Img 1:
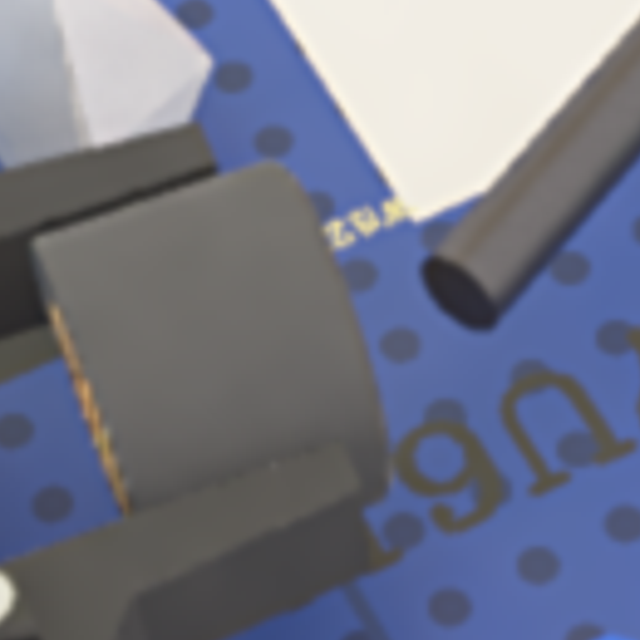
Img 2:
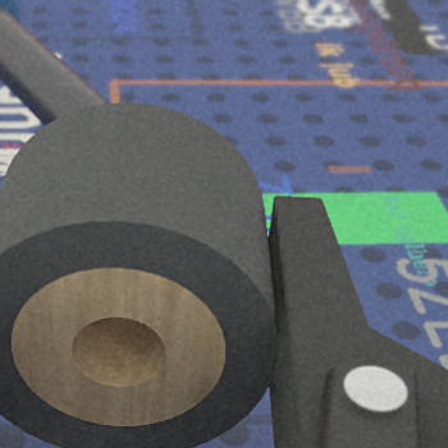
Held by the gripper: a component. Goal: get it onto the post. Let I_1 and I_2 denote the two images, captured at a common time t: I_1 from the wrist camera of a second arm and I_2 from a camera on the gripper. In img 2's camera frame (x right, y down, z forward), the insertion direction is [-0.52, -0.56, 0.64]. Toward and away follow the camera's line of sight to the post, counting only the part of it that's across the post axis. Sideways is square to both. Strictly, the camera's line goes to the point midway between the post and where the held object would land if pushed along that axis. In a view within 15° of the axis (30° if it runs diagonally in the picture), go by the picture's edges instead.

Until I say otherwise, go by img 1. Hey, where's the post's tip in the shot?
[458, 294]

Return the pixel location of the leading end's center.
[334, 331]

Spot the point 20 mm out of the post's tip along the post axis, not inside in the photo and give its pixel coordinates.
[314, 460]

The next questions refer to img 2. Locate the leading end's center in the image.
[132, 220]

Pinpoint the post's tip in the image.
[138, 173]

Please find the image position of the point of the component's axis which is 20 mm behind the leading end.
[119, 342]

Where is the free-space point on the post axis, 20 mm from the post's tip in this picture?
[230, 261]

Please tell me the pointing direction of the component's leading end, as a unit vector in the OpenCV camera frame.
[0.01, -0.64, 0.77]

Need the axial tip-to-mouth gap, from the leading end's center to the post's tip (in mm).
9.4 mm

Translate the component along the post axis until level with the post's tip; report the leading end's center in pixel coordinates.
[93, 179]

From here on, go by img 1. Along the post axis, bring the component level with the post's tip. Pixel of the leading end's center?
[402, 255]

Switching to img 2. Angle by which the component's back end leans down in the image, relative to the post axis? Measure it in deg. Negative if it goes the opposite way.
25.1

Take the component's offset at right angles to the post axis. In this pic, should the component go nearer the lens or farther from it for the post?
Farther

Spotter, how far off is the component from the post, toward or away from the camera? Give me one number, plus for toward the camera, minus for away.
+4.2 mm

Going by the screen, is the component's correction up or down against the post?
The correction is up on the screen.

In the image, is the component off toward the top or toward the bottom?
Bottom

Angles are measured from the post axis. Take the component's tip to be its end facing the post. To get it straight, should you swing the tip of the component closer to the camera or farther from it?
closer
